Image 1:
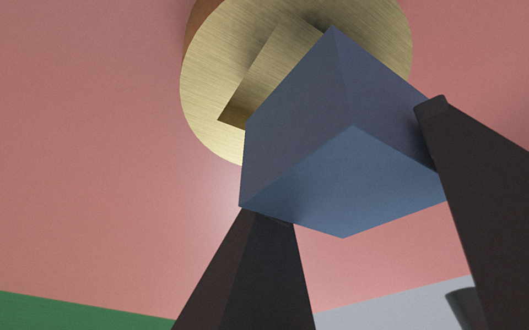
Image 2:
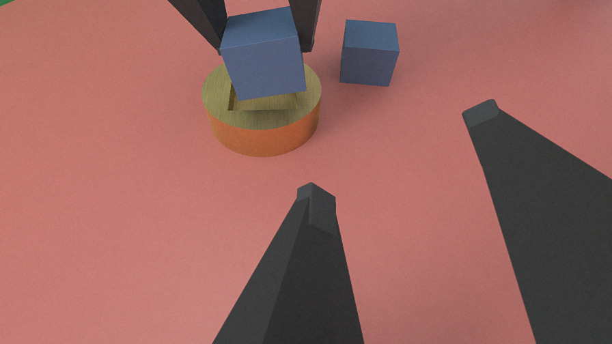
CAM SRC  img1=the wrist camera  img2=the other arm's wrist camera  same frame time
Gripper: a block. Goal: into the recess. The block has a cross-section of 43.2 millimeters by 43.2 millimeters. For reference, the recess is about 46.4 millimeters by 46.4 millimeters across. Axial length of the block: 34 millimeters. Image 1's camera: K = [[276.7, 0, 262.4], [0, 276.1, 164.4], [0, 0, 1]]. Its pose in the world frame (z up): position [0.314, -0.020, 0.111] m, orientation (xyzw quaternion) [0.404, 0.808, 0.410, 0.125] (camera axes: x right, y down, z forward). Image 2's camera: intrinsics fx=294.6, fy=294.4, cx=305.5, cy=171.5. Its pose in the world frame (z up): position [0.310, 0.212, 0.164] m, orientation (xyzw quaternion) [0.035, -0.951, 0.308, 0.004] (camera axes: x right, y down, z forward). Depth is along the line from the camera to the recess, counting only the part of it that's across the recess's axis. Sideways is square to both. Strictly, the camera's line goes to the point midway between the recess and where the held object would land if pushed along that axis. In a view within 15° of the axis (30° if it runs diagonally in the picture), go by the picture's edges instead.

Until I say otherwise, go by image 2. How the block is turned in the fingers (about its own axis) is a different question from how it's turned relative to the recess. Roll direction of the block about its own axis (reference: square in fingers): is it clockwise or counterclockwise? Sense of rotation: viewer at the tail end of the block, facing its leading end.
counterclockwise
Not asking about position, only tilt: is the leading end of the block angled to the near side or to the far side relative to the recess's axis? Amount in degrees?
6° to the near side
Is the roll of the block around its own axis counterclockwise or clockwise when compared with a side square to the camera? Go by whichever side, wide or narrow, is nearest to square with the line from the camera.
clockwise
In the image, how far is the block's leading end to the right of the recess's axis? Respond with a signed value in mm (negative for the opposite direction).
7.2
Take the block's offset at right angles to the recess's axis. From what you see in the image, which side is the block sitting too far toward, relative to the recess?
The right
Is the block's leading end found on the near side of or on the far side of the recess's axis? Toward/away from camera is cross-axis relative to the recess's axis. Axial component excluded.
near side
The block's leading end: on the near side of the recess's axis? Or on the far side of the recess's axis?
near side
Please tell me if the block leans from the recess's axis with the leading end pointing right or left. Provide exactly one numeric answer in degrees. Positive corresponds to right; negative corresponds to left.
9
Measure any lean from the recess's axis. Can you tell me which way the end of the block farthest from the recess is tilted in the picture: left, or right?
Left
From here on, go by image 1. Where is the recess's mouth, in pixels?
[299, 98]
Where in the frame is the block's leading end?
[332, 110]
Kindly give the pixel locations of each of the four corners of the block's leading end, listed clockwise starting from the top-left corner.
[331, 23], [429, 98], [332, 161], [245, 120]
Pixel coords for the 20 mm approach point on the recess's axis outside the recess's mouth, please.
[312, 135]
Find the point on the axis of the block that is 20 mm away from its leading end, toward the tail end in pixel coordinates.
[339, 157]
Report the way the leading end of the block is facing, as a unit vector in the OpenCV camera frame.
[0.03, -0.82, 0.57]
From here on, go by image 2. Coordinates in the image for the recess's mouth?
[263, 87]
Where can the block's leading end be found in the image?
[272, 77]
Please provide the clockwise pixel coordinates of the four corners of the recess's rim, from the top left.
[233, 68], [294, 67], [297, 109], [227, 110]
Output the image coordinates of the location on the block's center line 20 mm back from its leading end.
[265, 48]
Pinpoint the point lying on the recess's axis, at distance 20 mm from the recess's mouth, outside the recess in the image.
[260, 62]
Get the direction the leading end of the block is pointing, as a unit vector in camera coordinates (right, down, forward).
[0.14, 0.64, 0.75]
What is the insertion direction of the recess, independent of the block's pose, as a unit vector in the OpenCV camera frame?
[-0.03, 0.59, 0.81]
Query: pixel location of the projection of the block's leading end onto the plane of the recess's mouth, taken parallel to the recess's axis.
[274, 92]
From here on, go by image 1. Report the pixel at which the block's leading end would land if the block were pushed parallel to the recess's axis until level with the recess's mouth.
[322, 89]
